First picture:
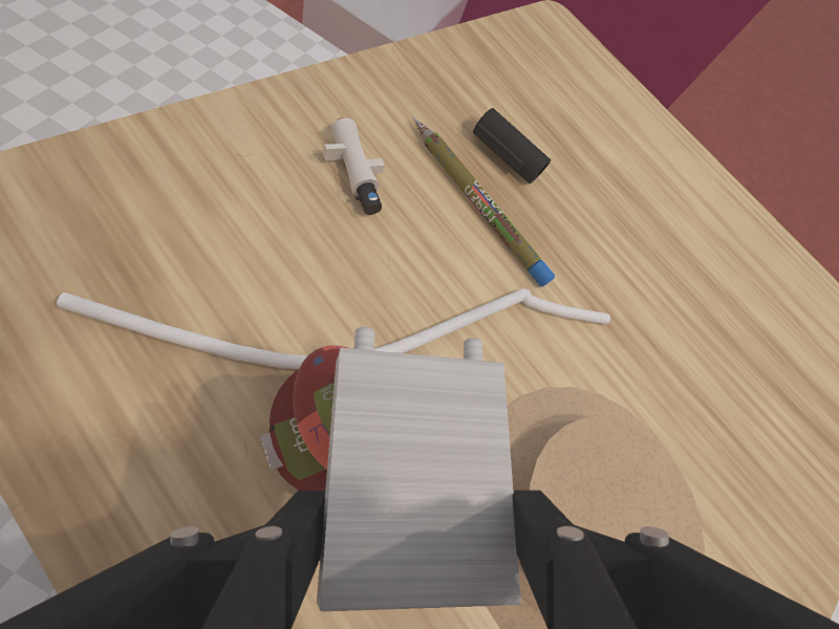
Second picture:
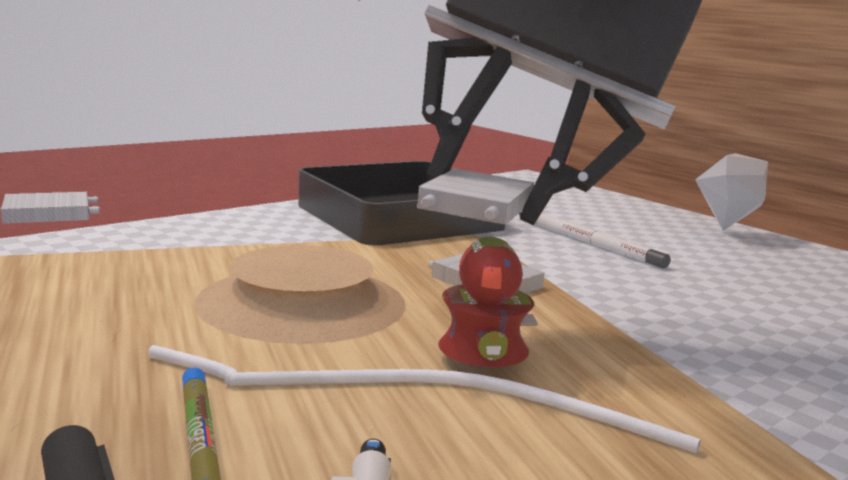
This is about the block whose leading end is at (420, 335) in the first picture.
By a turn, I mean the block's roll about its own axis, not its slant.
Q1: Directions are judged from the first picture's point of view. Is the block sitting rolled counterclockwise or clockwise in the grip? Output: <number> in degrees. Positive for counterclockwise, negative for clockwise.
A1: -15
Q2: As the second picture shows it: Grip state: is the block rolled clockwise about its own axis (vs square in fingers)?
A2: No
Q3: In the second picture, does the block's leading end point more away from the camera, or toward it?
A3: Toward
